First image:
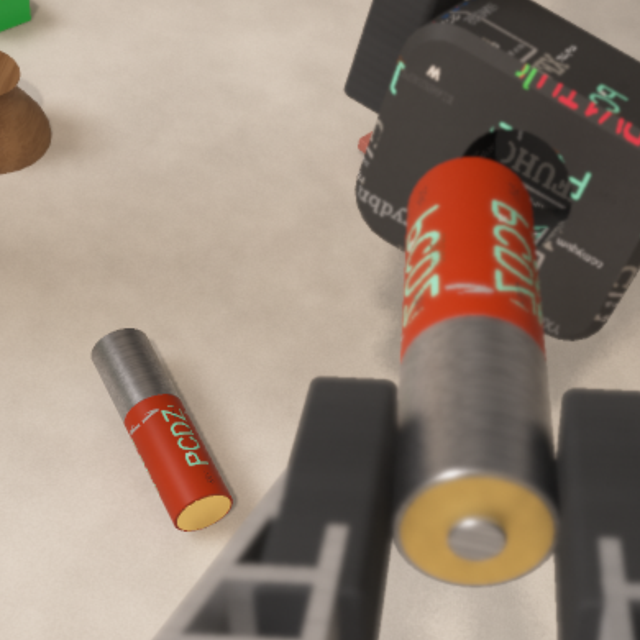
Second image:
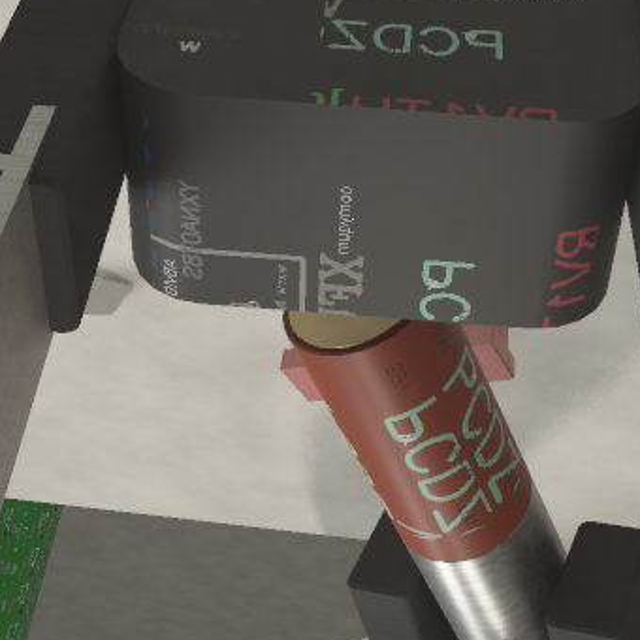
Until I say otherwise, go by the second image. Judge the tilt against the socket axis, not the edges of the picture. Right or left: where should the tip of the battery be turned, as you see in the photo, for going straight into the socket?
right
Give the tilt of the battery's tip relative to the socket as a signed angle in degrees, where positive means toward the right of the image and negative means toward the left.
-23°
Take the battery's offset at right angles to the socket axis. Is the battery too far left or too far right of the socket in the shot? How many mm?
Left, 3 mm
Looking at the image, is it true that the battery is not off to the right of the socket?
Yes
